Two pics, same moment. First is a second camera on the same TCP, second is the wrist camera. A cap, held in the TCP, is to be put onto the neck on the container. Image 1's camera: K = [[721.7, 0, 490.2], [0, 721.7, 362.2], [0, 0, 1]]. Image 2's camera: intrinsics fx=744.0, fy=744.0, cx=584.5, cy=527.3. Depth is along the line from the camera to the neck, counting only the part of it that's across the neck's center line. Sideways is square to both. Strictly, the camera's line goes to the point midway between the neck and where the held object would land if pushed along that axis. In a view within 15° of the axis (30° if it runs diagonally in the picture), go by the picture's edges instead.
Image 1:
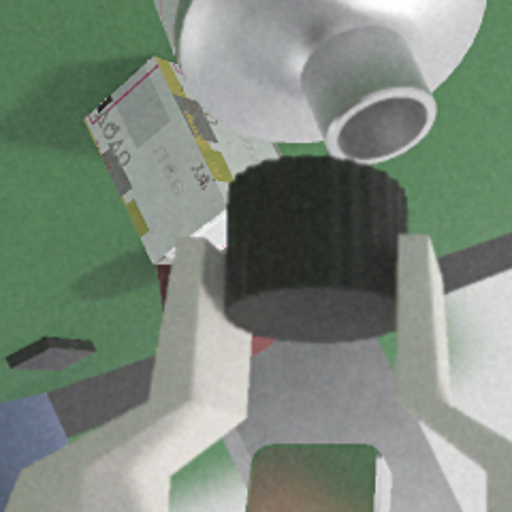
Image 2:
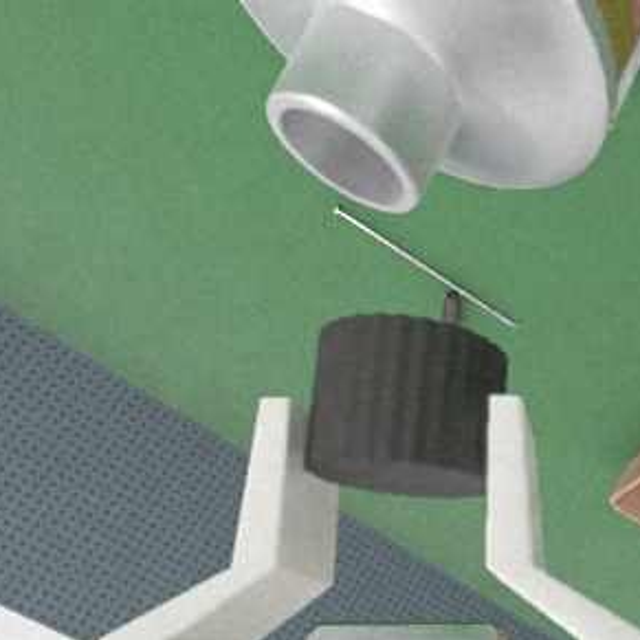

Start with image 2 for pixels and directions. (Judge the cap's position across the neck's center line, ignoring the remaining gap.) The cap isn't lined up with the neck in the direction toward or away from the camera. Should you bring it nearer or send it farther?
Nearer
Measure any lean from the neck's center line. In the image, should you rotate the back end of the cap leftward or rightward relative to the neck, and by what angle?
Leftward, 18°
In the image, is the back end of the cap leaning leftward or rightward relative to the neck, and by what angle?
Rightward, 18°
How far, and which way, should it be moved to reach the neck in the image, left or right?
19 mm left
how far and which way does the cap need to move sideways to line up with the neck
19 mm left
